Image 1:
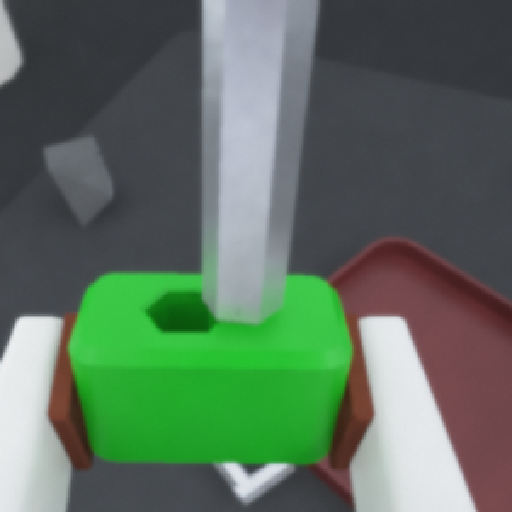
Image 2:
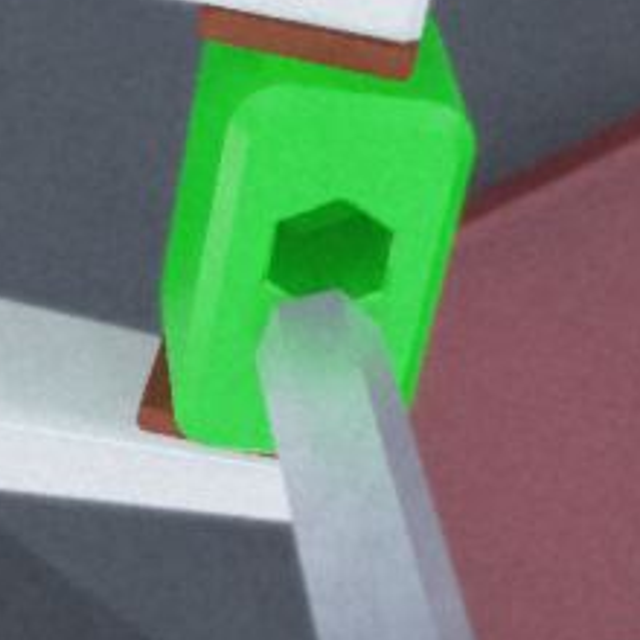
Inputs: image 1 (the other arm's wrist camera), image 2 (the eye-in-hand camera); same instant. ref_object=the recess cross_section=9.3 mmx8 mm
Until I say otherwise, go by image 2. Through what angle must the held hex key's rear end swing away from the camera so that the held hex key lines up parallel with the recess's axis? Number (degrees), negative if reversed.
-1

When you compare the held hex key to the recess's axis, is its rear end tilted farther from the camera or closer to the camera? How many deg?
Farther, 1°

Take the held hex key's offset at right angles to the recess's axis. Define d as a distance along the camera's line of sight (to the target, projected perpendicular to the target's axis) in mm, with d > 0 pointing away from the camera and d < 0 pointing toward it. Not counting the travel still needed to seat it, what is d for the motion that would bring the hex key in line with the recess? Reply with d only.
-6

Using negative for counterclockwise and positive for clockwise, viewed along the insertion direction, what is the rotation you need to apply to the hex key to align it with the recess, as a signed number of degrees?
-8°

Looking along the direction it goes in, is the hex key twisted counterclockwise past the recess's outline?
No.

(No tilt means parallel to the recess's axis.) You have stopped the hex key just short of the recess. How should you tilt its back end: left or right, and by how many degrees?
Left, 2°
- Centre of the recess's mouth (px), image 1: (186, 308)
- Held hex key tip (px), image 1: (241, 306)
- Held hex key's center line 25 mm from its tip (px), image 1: (258, 27)
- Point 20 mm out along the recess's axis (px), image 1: (179, 105)
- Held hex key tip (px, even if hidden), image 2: (316, 335)
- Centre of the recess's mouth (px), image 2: (330, 259)
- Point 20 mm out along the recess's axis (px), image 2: (370, 438)
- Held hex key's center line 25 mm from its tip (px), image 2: (378, 574)
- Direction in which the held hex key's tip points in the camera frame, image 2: [-0.20, -0.58, 0.79]
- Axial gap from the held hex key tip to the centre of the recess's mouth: 0 mm
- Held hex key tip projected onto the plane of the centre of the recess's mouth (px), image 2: (315, 333)
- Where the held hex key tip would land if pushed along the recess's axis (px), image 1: (241, 308)

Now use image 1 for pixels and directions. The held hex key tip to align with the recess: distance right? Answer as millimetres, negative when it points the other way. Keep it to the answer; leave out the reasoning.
-6

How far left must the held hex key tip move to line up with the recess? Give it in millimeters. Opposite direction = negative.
6
